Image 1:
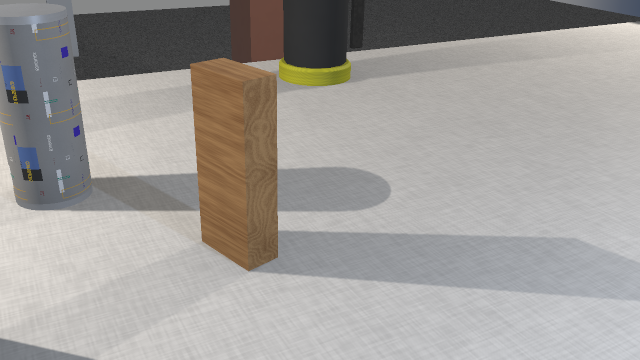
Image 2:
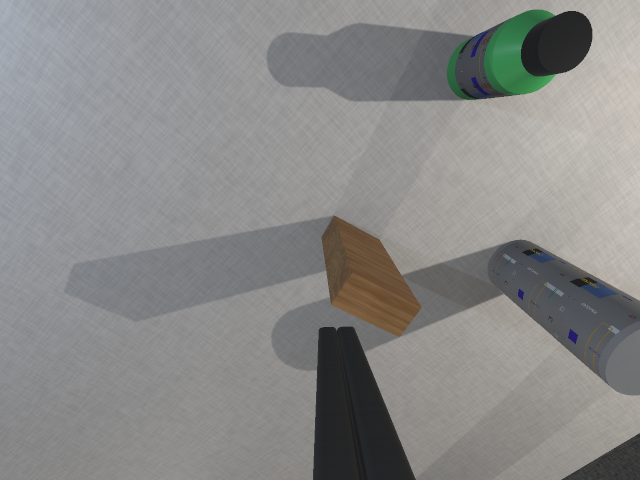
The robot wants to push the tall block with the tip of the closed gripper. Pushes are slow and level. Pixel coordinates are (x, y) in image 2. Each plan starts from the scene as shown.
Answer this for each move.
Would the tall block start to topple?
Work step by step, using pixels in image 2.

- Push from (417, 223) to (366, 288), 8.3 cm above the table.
Center of mass: (360, 264)
The push is 8.3 cm up, and the edge of the base is 1.3 cm past the center of mass.
Tipping takes table friction over about 0.2, and most tables have more.
Answer: Yes.

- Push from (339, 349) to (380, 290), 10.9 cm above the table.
Center of mass: (360, 264)
The push is 10.9 cm up, and the edge of the base is 1.2 cm past the center of mass.
Tipping takes table friction over about 0.1, and most tables have more.
Answer: Yes.
